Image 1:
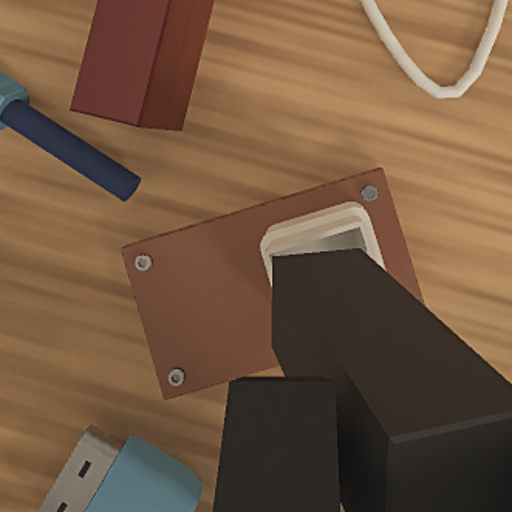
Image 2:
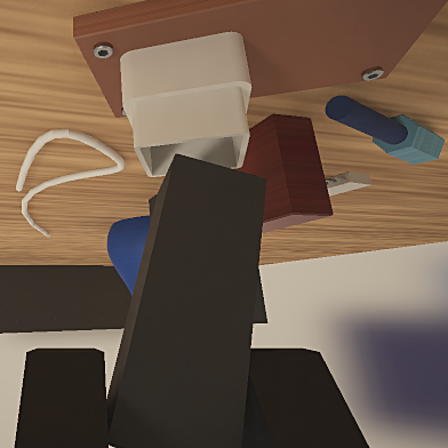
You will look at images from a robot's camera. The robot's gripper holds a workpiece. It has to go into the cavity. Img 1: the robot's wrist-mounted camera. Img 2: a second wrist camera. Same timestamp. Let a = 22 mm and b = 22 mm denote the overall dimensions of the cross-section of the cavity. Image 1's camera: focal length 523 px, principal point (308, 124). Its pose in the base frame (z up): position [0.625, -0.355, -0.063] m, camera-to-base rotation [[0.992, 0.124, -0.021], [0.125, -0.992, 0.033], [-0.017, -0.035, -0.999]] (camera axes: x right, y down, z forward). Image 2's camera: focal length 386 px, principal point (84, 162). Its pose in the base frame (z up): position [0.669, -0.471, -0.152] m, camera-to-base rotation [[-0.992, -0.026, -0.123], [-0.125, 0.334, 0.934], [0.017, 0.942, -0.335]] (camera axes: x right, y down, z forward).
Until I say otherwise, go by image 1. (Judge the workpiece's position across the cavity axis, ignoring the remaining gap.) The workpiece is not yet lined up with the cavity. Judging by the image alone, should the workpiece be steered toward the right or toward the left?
Toward the right

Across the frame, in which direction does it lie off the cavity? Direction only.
left

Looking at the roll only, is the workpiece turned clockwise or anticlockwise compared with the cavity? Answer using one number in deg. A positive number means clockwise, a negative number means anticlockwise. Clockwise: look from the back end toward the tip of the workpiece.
17

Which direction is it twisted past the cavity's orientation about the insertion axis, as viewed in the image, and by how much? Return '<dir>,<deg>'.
clockwise,17

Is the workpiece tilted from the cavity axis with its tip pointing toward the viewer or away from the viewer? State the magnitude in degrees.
11° toward

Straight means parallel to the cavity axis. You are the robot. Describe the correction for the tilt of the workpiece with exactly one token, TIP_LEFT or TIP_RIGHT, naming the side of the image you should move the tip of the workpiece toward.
TIP_RIGHT

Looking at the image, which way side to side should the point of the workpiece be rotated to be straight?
Right
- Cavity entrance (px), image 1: (328, 287)
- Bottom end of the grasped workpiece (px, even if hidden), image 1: (315, 294)
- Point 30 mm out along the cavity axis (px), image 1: (332, 334)
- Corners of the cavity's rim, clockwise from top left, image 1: (268, 254), (360, 226), (388, 319), (296, 347)
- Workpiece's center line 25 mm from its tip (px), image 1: (361, 359)
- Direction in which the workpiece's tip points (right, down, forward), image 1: [-0.30, -0.14, 0.94]
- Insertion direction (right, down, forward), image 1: [0.02, 0.04, 1.00]
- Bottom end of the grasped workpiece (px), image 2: (207, 184)
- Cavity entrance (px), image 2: (191, 158)
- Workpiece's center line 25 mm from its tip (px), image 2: (188, 287)
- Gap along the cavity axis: 6.7 mm
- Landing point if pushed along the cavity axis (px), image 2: (203, 158)
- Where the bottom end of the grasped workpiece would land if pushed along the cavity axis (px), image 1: (315, 286)
